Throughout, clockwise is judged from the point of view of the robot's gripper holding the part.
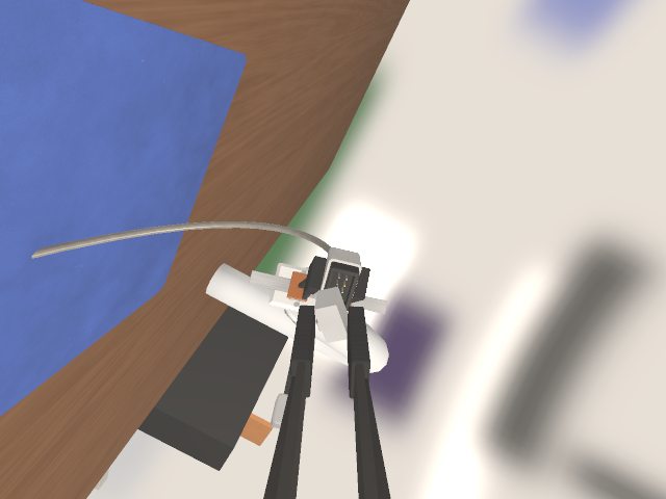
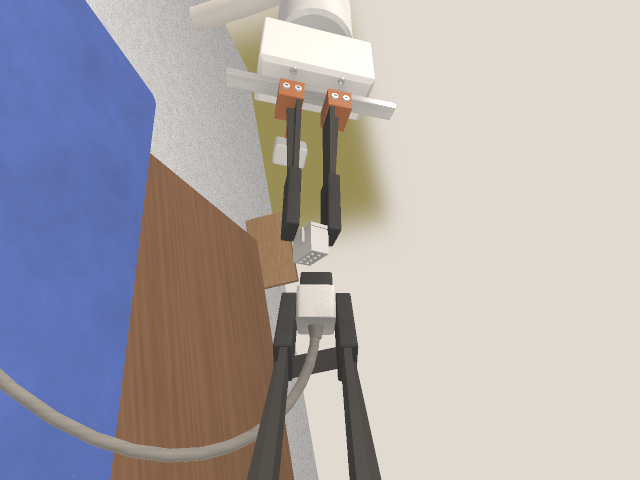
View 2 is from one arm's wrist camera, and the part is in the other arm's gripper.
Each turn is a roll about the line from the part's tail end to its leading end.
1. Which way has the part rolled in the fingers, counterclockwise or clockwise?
Counterclockwise
